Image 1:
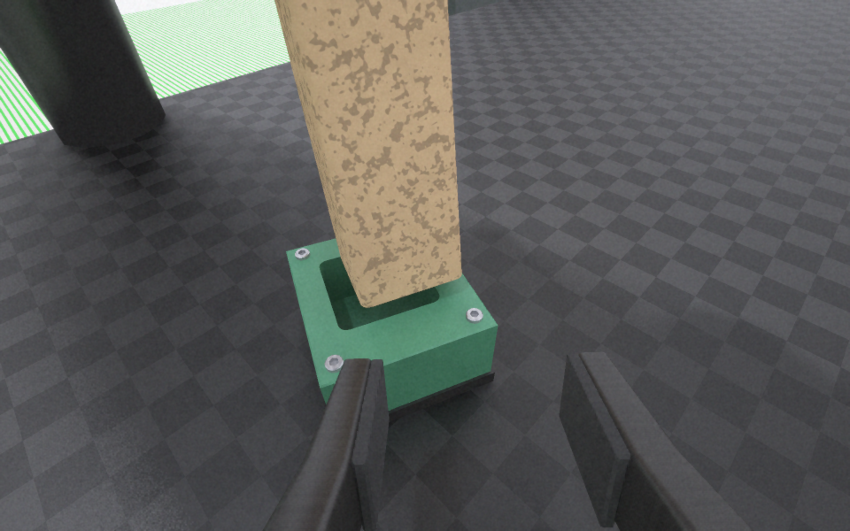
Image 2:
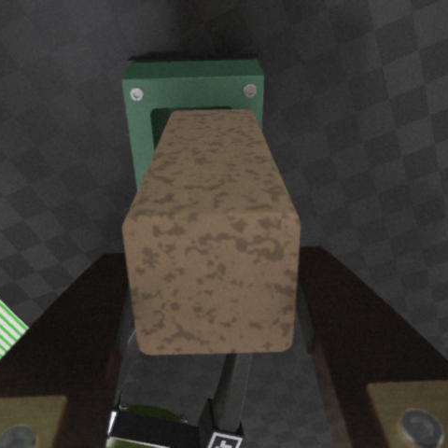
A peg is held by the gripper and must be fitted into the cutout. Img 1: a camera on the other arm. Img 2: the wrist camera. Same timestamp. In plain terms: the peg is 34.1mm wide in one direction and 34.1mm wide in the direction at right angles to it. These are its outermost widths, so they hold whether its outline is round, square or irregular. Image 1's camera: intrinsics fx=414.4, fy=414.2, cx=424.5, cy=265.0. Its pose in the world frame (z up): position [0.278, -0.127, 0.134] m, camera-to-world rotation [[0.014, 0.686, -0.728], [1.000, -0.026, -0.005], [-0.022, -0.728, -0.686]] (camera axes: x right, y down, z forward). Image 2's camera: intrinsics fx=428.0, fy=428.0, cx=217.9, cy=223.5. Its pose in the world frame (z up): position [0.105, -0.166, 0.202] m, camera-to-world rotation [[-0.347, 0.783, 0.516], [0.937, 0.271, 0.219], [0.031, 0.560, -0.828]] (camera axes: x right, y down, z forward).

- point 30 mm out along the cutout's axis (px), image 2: (192, 179)

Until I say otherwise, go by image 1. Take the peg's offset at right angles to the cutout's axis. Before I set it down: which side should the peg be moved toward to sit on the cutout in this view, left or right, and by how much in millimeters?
Left, 7.8 millimeters

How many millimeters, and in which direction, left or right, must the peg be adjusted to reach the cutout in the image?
7.8 mm, left
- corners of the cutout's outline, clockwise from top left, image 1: (317, 262), (406, 238), (442, 299), (340, 332)
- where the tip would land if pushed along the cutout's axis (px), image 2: (212, 146)
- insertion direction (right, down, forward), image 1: [0.02, 0.73, 0.69]

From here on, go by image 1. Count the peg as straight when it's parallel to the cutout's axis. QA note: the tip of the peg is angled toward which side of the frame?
Right

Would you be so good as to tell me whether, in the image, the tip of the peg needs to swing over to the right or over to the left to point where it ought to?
It needs to swing 3° over to the left.
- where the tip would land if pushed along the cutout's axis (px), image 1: (398, 274)
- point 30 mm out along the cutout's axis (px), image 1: (366, 209)

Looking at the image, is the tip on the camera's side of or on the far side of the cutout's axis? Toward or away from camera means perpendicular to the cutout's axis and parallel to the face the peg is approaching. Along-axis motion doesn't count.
far side

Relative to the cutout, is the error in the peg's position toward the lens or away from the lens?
Away from the lens
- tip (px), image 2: (213, 151)
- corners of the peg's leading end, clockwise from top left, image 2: (169, 110), (254, 108), (253, 188), (175, 190)
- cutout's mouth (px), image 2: (194, 146)
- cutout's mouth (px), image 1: (376, 280)

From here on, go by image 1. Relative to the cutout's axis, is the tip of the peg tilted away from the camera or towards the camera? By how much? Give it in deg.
8° towards

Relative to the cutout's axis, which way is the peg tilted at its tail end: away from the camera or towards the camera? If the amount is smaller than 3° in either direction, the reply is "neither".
away
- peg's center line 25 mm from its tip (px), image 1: (387, 199)
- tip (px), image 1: (398, 264)
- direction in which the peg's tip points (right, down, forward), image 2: [-0.01, -0.43, 0.90]
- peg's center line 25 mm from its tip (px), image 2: (213, 170)

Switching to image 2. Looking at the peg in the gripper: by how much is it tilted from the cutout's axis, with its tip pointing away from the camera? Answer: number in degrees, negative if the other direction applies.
8

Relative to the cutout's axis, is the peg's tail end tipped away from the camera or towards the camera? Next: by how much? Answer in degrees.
8° towards
